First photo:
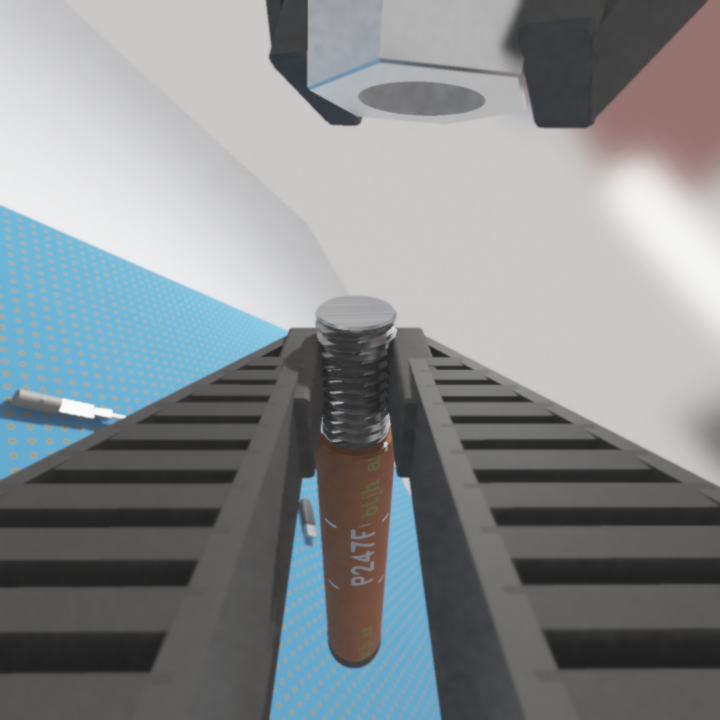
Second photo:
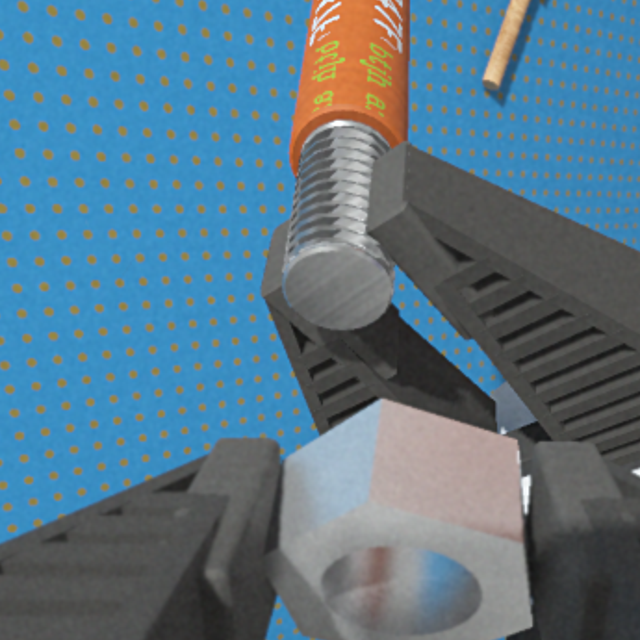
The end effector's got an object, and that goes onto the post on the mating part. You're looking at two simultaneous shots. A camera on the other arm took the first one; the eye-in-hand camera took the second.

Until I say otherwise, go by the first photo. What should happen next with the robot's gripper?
Tilt the object's rear end 2.4° left and 10.0° to the near side, pivoting on its leading end. Move the object 9 mm left and 5 mm to the far side. Then push it straight on.
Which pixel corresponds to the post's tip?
(356, 309)
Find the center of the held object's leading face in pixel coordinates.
(420, 101)
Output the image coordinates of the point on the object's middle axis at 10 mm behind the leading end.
(430, 5)
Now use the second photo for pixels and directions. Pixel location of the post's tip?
(337, 292)
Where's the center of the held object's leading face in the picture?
(409, 493)
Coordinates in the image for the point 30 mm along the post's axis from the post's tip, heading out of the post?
(322, 475)
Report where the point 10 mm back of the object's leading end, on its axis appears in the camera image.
(403, 565)
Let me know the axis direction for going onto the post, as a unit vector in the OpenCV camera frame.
[0.00, -0.85, 0.53]
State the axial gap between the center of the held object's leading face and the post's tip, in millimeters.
33 mm
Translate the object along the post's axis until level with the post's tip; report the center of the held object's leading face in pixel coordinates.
(411, 292)
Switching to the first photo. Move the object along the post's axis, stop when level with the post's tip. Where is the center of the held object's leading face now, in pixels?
(403, 323)
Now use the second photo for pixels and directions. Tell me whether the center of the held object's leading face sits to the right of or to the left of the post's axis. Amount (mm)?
right, 10 mm
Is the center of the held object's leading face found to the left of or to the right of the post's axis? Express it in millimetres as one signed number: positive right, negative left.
10
